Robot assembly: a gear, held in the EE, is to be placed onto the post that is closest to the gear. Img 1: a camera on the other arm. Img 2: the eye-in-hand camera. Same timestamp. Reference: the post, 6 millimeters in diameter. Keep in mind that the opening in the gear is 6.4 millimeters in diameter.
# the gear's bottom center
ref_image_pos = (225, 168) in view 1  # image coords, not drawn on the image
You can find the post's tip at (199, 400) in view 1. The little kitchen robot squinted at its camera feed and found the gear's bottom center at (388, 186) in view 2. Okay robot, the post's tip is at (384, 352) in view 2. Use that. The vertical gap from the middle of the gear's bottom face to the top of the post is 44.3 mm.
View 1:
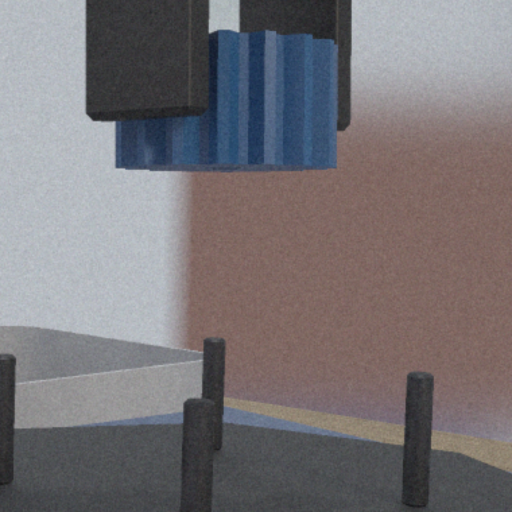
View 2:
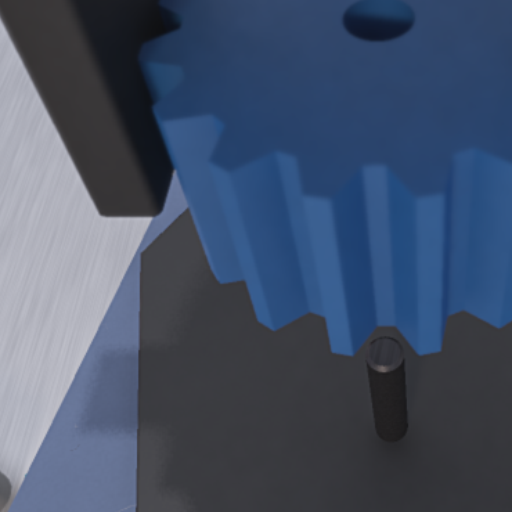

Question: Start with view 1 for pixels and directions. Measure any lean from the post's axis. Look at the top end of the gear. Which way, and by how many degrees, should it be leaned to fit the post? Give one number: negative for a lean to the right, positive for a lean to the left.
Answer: -1.6°

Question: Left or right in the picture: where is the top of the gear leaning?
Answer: Left

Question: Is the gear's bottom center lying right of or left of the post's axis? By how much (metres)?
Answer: 0.0034 m right

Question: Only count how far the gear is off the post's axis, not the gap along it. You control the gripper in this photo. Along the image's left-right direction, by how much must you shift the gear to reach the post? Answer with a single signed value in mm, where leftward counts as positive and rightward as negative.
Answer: +3.4 mm

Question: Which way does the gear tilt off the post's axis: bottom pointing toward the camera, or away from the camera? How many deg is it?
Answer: 1.2° toward
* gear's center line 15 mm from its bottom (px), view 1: (225, 88)
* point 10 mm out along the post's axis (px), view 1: (201, 348)
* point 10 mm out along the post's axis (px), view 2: (381, 320)
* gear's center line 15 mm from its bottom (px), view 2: (382, 84)
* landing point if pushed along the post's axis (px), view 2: (400, 366)
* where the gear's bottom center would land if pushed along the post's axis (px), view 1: (217, 400)
